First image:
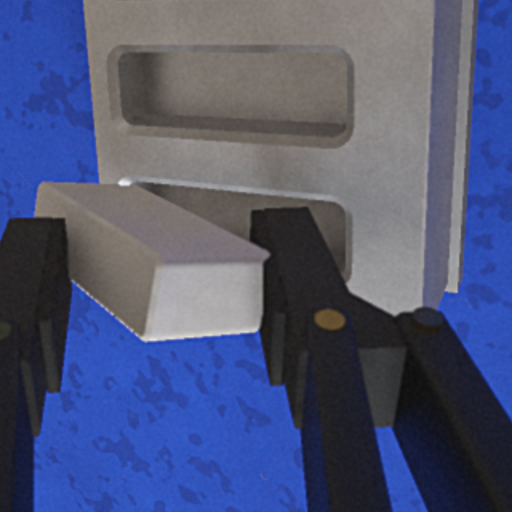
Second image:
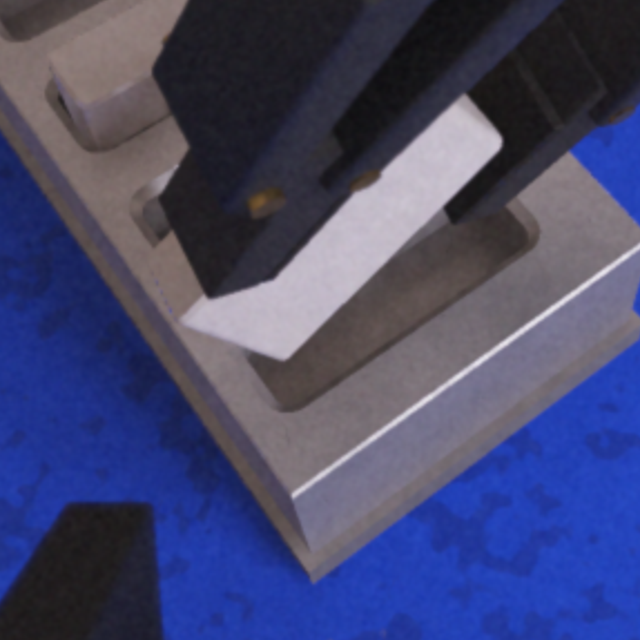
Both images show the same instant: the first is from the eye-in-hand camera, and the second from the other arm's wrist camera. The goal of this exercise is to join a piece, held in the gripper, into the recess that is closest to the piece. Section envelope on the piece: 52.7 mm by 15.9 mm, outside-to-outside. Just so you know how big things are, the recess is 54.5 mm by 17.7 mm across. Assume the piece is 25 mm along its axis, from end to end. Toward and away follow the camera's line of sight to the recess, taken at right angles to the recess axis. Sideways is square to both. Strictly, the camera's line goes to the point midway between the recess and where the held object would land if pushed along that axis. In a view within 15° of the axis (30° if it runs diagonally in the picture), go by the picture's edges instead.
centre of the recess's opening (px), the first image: (225, 229)
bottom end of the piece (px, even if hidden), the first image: (189, 249)
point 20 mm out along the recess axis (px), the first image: (187, 261)
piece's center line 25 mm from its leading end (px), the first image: (84, 251)
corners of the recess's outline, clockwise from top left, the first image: (122, 182), (343, 205), (342, 282), (128, 248)
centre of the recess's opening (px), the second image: (385, 281)
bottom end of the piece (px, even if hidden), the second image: (371, 225)
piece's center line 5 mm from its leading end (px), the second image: (353, 216)
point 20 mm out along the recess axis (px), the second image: (380, 228)
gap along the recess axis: 18 mm
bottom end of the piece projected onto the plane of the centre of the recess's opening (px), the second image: (377, 274)
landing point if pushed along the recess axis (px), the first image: (224, 220)
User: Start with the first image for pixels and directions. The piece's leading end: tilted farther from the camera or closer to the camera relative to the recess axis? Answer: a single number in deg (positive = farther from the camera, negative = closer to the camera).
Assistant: -12.8
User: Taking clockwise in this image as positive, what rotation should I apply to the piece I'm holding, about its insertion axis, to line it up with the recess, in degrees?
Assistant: -5.0°
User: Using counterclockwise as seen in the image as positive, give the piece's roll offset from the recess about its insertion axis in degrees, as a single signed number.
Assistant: -5.0
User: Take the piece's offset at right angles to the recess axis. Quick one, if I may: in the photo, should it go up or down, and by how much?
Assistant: Down, 2 mm
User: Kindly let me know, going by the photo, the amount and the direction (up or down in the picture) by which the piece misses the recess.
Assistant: Up, 2 mm
